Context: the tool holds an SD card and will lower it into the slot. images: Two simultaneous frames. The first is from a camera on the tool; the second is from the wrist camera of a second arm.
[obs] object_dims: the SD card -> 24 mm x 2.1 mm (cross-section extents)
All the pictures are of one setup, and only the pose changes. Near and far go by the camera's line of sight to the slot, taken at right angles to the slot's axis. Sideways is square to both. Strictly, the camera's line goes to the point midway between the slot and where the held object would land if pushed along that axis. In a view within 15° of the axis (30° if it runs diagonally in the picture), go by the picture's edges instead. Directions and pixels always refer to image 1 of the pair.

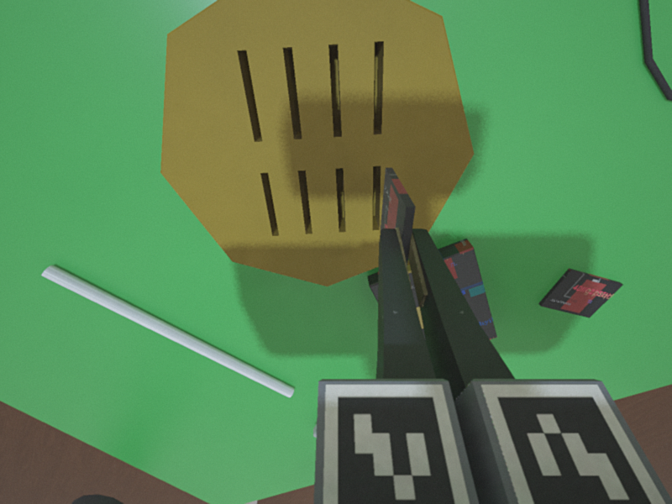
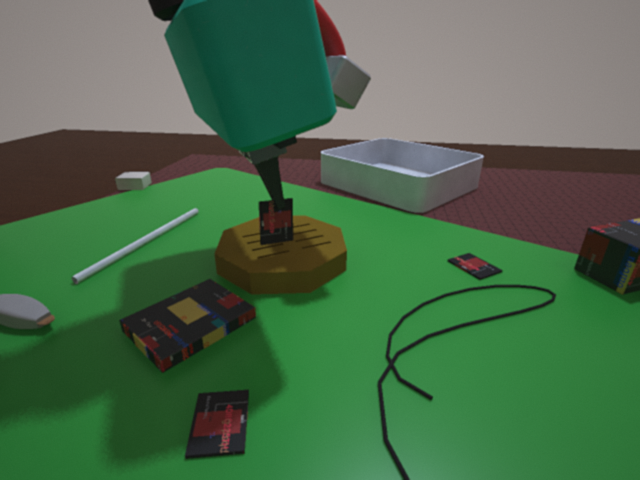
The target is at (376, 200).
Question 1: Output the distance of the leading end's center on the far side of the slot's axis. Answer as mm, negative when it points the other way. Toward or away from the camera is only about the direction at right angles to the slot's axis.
-1.7

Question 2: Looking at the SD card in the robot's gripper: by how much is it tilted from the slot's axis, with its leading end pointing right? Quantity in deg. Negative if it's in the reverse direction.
0

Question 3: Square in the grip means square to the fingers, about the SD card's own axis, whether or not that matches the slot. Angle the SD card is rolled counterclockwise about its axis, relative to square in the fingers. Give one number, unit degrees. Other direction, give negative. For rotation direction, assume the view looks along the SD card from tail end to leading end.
0
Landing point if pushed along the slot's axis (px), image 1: (381, 193)
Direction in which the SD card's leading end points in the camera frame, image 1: [0.00, -0.51, 0.86]

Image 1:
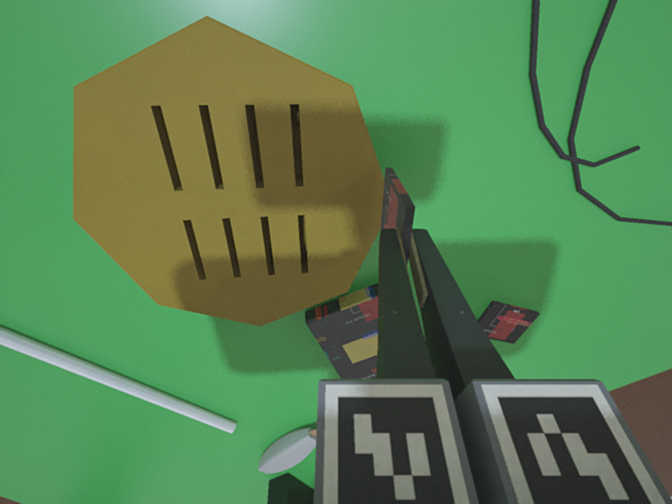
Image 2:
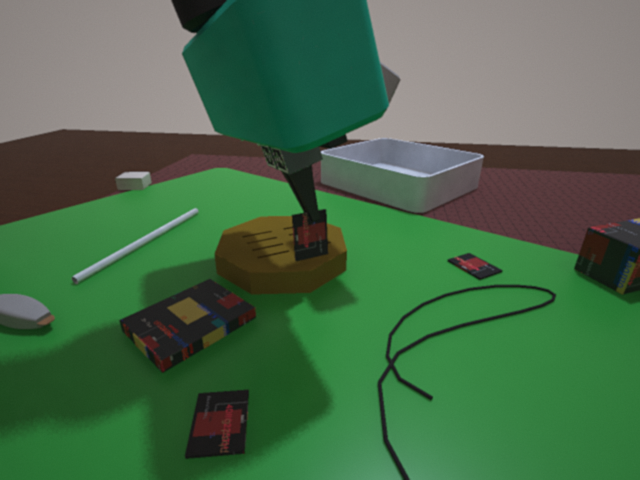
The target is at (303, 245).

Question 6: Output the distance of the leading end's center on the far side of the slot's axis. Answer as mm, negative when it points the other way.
-9.7

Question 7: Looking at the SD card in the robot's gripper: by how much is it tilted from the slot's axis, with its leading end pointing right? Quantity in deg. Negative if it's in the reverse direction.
6

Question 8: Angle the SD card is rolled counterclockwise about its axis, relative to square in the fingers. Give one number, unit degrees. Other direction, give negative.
0
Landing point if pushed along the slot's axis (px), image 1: (380, 196)
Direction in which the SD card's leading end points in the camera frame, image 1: [0.00, -0.51, 0.86]

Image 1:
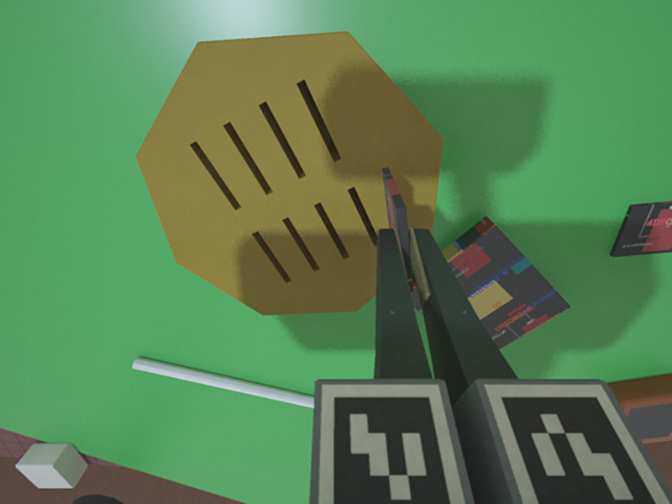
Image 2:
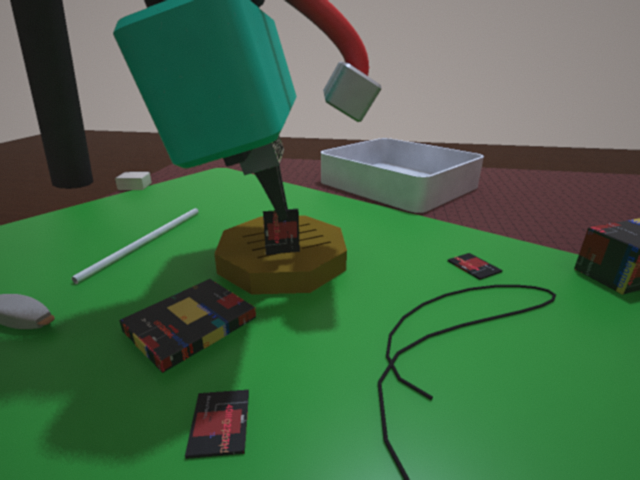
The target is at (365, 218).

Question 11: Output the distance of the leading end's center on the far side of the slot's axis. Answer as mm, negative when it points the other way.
-4.8

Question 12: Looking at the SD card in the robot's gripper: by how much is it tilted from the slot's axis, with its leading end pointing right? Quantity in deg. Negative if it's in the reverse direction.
2

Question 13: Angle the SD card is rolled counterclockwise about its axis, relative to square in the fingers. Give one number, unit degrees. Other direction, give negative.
12
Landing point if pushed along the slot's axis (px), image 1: (387, 198)
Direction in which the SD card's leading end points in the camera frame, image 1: [0.03, -0.52, 0.86]

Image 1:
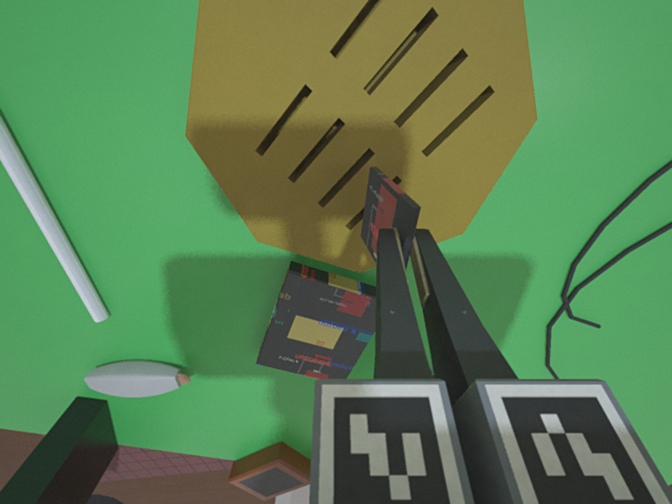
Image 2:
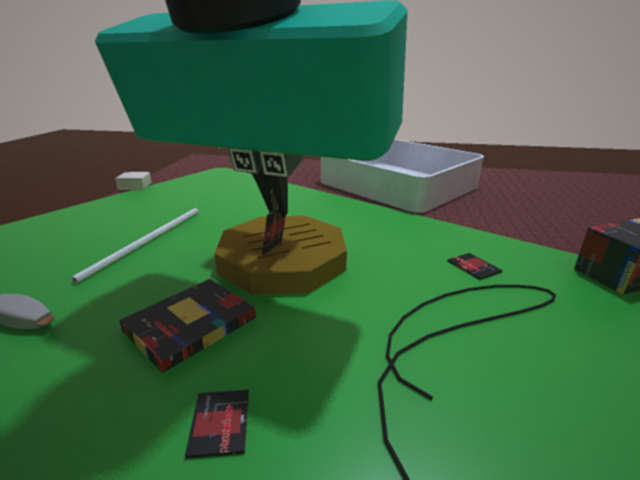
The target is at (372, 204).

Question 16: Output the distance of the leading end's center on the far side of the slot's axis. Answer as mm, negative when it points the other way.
-2.4

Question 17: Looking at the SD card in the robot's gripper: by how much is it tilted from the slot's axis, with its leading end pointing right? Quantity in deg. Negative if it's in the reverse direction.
-11

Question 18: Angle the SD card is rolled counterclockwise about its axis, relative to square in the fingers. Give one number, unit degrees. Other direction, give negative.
-5
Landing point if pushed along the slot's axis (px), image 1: (366, 199)
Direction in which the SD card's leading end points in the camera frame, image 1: [-0.20, -0.51, 0.84]

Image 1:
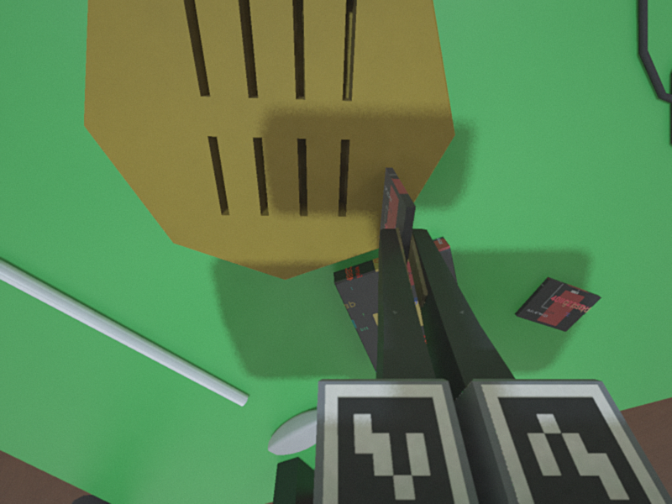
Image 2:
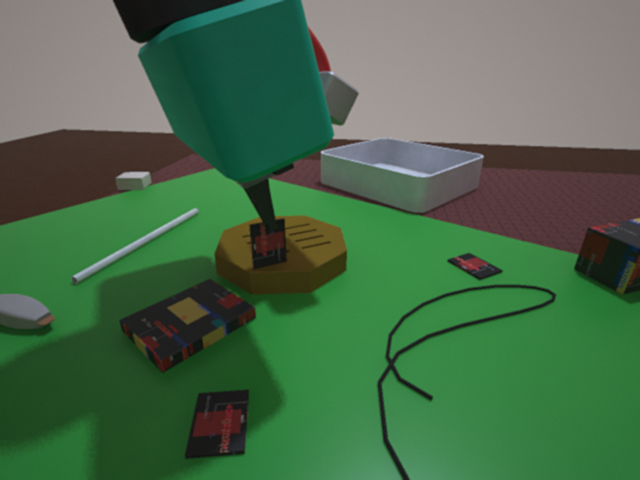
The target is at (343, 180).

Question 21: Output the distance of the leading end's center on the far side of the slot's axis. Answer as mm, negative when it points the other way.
12.4

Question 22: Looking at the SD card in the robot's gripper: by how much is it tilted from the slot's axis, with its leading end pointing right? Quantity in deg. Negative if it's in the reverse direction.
2

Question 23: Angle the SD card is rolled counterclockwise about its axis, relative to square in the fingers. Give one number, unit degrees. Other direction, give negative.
-1
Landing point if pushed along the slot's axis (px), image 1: (385, 203)
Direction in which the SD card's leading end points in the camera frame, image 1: [0.00, -0.51, 0.86]
